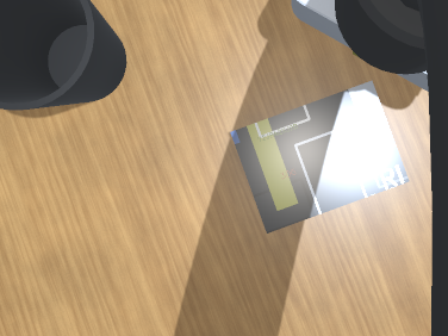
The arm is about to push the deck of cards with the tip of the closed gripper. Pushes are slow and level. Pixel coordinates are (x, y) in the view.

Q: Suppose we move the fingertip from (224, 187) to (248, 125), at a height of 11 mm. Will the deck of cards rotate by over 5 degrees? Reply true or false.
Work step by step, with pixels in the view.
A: In the view, it goes mostly up.
The center of mass is at (319, 156).
The push's line passes left of the center of mass.
Pushing up, left of the center of mass, turns it clockwise.
Answer: true
